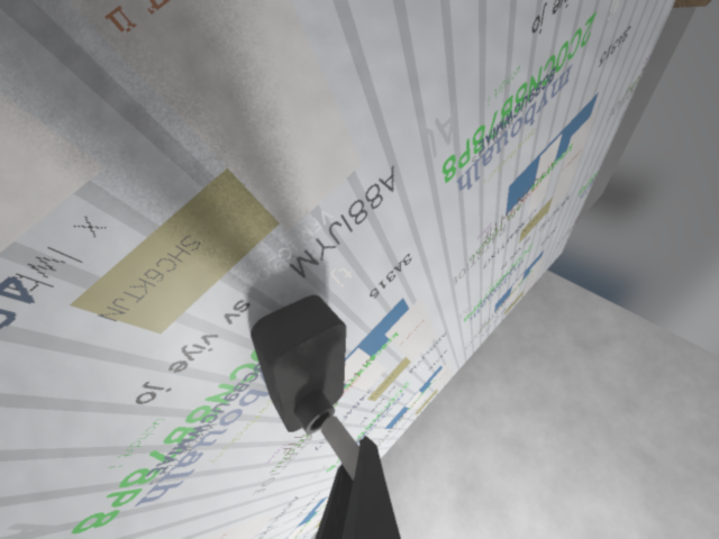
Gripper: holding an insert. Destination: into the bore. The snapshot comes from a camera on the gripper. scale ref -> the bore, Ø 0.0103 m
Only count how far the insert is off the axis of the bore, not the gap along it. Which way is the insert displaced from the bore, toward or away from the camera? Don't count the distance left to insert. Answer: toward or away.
away

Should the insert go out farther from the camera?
No

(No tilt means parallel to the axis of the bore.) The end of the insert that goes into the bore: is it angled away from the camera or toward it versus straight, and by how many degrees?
Away from the camera, 13°
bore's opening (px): (320, 421)
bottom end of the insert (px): (329, 424)
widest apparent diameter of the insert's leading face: 22 px
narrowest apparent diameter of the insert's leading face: 11 px
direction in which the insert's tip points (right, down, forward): [-0.61, -0.33, 0.72]
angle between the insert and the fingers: 45°
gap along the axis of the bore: 2.9 mm
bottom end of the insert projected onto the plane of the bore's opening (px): (326, 419)
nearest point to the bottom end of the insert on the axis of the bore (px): (324, 426)
